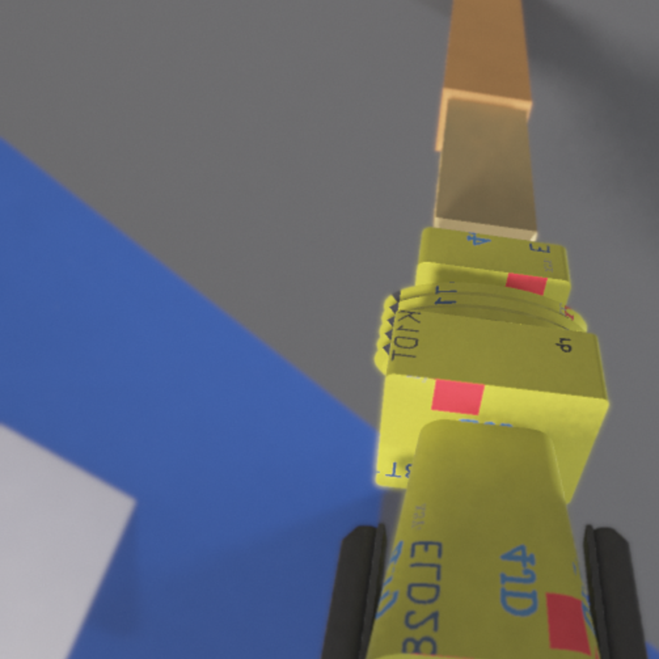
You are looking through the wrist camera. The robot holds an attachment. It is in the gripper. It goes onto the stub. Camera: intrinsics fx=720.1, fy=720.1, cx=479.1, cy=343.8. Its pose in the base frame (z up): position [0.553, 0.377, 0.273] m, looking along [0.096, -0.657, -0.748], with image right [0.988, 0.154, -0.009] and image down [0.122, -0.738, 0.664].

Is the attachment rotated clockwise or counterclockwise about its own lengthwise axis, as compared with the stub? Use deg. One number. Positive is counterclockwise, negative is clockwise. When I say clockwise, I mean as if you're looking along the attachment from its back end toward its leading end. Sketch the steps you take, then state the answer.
Across its leading end, its midline runs from [417, 272] to [555, 290]
Matched to the stub, that would run from [417, 272] to [555, 290]
So it's rolled about 0°
=> 0

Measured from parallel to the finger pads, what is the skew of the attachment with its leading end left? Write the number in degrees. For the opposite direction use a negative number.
0

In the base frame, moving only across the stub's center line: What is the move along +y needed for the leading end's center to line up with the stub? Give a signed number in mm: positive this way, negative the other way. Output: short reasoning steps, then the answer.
Move right ≈ -1.1 mm, along [0.99, 0.15, 0.00]
Move to the far side ≈ 0.4 mm, along [0.15, -0.99, 0.00]
y: -1.1 × 0.15 + 0.4 × -0.99 = -0.6 mm
=> -0.6

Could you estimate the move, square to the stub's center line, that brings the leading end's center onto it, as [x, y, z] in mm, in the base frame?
[-1.0, -0.6, 0.0]

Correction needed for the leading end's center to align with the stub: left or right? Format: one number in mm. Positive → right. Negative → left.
-1.1

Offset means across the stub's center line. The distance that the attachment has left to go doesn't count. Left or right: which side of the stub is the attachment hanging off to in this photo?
right

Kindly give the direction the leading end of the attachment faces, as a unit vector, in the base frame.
[0.00, 0.00, -1.00]

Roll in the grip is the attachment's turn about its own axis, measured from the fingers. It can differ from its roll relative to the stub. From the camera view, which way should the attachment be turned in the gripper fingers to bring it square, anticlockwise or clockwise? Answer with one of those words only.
anticlockwise

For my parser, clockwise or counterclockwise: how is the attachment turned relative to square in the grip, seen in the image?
clockwise

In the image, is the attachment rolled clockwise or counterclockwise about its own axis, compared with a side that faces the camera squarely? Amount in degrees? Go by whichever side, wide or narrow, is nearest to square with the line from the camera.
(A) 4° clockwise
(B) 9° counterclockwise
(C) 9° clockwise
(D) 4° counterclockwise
C

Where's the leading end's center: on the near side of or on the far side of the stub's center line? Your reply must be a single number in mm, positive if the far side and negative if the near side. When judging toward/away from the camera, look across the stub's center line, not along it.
-0.4

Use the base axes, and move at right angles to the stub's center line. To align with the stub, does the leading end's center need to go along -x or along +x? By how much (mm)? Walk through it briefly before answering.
Move right ≈ -1.1 mm, along [0.99, 0.15, 0.00]
Move to the far side ≈ 0.4 mm, along [0.15, -0.99, 0.00]
x: -1.1 × 0.99 + 0.4 × 0.15 = -1.0 mm
=> 1.0 mm -x
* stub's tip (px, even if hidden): [480, 261]
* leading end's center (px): [486, 281]
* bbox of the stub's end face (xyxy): [438, 234, 525, 287]
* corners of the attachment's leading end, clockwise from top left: [422, 224], [568, 244], [543, 331], [411, 314]
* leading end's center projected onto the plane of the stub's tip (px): [486, 259]
